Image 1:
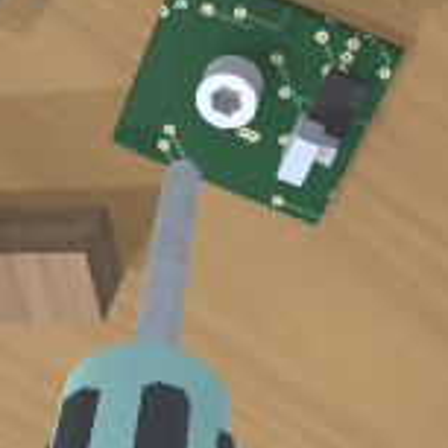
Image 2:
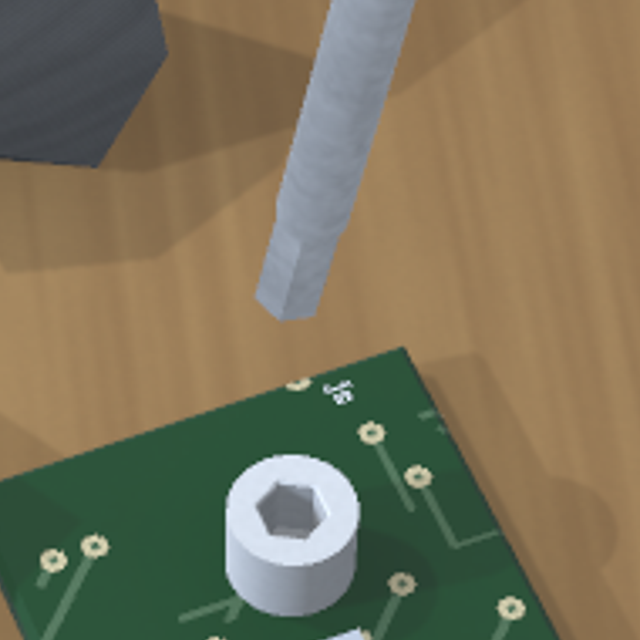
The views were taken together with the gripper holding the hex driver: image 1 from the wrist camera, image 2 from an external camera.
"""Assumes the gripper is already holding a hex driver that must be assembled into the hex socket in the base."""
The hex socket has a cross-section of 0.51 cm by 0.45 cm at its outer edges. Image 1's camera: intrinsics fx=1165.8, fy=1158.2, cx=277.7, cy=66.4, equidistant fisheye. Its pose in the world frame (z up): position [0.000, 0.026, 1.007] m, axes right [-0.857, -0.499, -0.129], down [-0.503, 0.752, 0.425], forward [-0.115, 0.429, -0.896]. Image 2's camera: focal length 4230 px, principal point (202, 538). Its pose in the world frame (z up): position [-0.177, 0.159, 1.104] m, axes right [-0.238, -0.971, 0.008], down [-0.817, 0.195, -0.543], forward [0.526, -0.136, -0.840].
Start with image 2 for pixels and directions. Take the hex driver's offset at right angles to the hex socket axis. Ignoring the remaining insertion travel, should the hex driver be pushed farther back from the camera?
No.

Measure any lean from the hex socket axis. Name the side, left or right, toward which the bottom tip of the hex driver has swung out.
left

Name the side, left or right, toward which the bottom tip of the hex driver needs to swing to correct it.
right

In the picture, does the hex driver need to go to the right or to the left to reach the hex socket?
It needs to go to the right.

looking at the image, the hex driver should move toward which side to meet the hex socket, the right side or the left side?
the right side

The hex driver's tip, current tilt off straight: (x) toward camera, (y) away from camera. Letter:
y

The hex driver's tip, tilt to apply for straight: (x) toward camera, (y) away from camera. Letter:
x

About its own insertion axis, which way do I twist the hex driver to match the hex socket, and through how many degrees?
Clockwise, through 22 degrees.

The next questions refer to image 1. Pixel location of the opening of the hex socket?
(226, 101)

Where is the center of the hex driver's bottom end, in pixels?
(182, 172)

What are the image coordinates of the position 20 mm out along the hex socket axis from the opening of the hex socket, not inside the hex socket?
(202, 165)

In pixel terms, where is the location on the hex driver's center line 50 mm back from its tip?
(147, 400)

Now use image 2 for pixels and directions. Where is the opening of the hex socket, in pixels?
(292, 509)

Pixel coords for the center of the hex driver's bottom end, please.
(288, 295)

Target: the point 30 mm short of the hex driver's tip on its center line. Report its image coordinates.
(364, 31)

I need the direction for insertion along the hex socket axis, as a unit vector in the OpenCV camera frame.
[-0.01, 0.54, 0.84]

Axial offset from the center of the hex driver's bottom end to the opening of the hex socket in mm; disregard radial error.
23.4 mm

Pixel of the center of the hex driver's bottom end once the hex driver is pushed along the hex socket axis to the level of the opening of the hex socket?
(280, 487)

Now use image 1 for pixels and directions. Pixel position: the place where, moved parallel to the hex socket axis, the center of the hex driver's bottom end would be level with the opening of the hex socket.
(213, 96)

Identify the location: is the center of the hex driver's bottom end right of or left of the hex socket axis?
Left
